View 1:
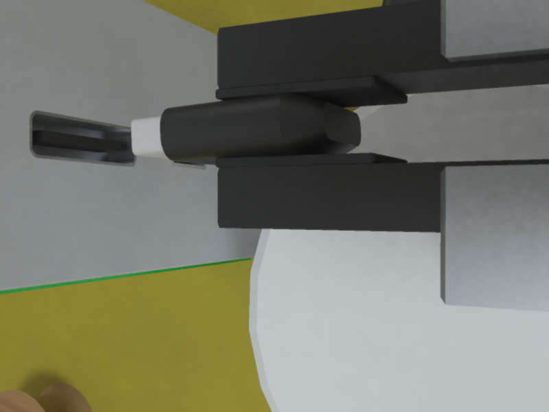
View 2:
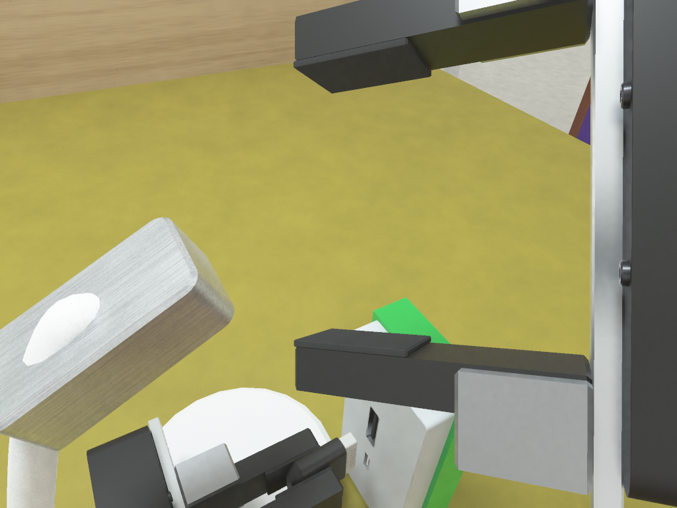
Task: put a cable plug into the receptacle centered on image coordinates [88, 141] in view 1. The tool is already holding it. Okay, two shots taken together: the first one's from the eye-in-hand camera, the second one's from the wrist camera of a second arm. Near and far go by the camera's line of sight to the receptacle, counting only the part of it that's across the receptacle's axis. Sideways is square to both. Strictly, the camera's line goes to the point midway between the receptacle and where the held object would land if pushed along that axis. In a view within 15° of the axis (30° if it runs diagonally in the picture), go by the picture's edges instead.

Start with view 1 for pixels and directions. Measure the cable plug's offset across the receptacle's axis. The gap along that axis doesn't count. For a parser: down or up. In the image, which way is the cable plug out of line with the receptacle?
down
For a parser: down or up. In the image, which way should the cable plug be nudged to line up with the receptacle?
up
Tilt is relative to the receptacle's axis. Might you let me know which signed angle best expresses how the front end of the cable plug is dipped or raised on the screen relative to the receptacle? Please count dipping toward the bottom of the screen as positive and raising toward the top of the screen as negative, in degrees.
+2°
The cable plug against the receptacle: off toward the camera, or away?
away
